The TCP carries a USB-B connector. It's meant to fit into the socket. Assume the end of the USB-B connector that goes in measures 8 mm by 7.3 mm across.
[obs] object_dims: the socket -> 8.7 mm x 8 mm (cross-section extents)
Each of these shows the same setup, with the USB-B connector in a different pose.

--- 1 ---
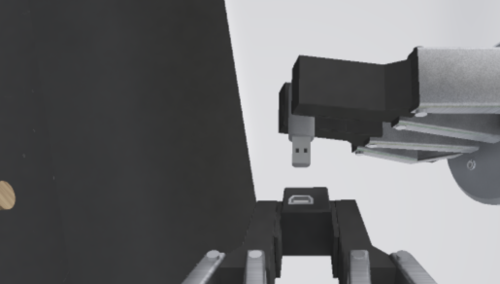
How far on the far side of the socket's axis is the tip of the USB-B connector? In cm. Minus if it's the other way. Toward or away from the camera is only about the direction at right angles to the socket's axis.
-0.01

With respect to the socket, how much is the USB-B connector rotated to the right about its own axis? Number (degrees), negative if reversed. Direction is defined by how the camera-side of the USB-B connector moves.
2
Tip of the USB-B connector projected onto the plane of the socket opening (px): [301, 199]
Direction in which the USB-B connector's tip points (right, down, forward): [-0.02, 0.99, -0.14]

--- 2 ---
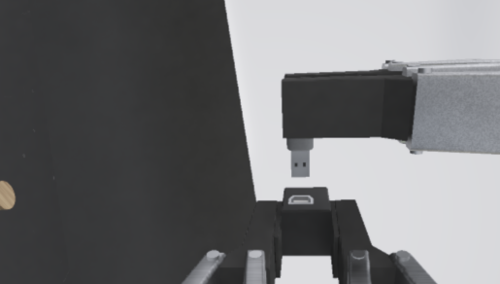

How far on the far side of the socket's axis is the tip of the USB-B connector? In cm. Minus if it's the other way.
0.00

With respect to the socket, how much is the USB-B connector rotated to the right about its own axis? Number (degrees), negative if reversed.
0
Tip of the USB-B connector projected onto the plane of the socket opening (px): [300, 199]
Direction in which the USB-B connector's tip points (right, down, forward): [0.04, 0.92, 0.40]

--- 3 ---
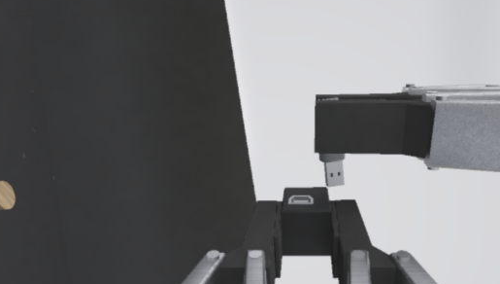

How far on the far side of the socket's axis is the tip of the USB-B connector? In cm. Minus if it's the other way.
1.55
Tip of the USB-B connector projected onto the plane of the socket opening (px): [334, 187]
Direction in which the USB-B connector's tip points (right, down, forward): [0.12, 0.96, 0.27]
